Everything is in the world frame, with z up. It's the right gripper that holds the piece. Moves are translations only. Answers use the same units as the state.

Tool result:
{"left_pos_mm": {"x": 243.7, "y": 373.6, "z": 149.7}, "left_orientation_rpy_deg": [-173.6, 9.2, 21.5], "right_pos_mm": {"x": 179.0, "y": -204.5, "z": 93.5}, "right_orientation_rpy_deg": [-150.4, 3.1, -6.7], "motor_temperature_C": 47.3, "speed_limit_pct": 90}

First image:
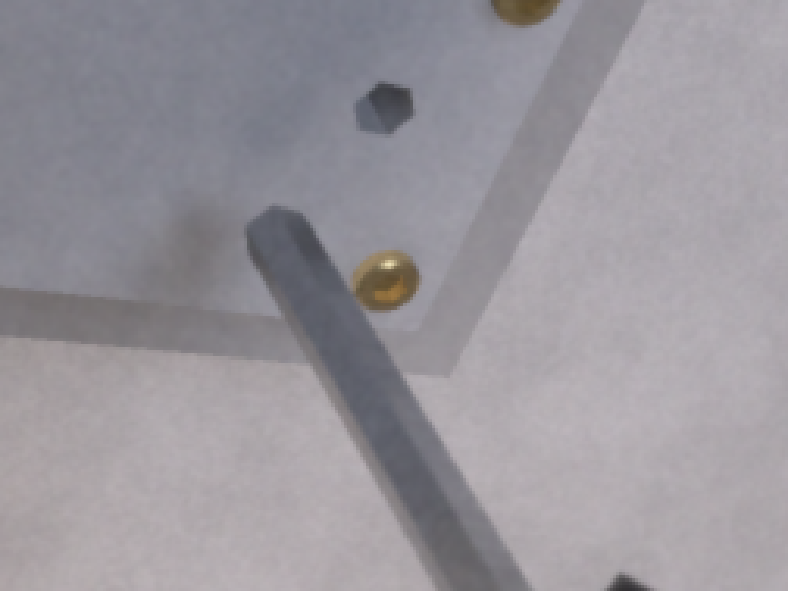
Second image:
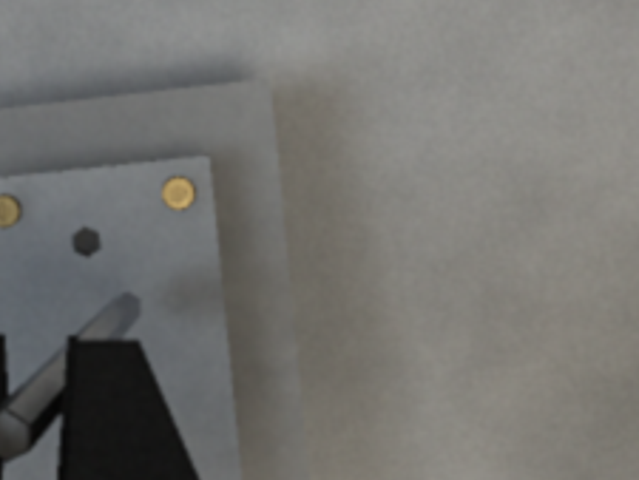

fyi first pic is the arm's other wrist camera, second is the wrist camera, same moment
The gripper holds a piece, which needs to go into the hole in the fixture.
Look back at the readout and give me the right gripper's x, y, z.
{"x": 179.0, "y": -204.5, "z": 93.5}
